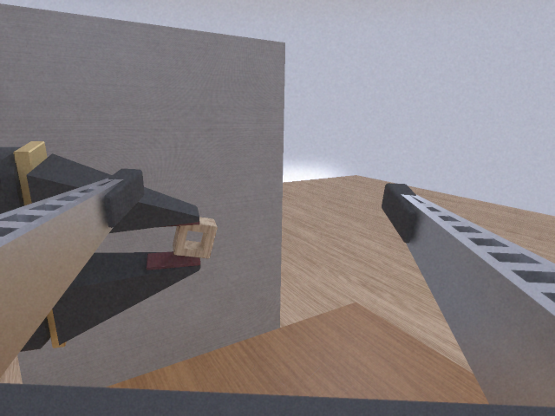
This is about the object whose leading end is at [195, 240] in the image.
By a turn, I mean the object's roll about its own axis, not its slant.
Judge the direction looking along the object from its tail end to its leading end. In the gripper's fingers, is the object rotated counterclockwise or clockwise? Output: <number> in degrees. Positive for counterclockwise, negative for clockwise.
13.7
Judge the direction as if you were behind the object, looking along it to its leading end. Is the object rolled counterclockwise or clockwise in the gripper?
Counterclockwise
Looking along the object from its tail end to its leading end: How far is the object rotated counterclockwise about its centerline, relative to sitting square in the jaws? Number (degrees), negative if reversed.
13.7
